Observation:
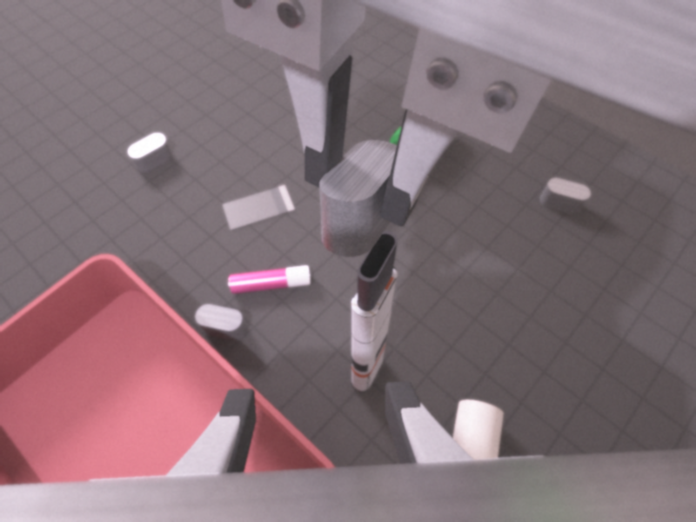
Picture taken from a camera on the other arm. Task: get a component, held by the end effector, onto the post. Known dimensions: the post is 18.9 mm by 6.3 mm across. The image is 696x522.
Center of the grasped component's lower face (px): (361, 223)
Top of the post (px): (378, 255)
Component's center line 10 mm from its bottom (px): (362, 187)
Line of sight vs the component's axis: 50.6°
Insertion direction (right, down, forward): [0.02, 0.51, 0.86]
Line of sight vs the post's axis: 30.9°
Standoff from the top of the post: 30.8 mm
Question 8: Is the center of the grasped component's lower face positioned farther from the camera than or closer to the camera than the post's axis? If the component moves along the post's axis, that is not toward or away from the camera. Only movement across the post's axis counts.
Closer
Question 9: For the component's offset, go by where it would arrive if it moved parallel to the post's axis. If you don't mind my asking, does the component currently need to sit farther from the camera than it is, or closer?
farther
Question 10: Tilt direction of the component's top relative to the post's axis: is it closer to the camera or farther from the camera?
Farther
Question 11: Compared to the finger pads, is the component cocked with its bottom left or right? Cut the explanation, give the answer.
Right
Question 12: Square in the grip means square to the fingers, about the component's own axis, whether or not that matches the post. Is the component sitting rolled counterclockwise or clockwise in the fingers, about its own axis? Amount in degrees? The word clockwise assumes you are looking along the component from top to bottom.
1.3° clockwise
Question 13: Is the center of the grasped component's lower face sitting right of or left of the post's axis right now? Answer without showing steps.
Left
